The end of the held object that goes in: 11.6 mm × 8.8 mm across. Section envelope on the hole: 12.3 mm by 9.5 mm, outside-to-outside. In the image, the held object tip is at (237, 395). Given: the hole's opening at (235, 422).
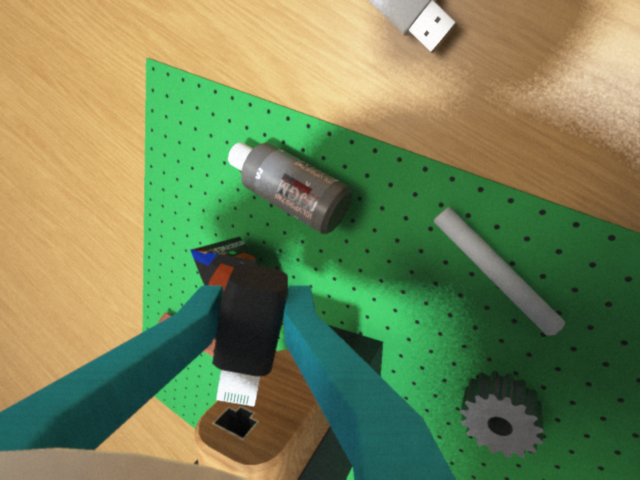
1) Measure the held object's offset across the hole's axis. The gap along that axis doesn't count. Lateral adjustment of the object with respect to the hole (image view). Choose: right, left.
Left
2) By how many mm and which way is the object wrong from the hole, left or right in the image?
1 mm right
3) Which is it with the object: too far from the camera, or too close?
Too close to the camera, 2 mm.
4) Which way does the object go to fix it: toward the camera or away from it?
Away from the camera, 2 mm.
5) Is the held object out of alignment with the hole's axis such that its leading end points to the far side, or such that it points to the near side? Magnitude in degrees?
Far side, 4°
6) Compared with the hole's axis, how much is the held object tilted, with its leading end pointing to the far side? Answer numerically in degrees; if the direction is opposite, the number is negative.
4
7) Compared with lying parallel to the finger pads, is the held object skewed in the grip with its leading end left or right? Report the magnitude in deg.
Left, 13°
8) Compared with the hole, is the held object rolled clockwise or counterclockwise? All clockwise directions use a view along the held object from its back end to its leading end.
Counterclockwise
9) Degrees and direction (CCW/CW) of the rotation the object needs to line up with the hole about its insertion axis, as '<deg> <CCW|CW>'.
28 CW
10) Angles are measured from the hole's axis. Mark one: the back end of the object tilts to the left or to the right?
right
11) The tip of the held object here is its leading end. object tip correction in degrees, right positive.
12
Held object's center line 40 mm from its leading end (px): (258, 286)
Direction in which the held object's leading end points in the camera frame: [-0.22, 0.91, 0.35]
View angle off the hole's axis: 44°
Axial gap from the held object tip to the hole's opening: 13 mm
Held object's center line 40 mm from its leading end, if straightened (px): (225, 282)
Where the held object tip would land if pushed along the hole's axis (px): (240, 425)
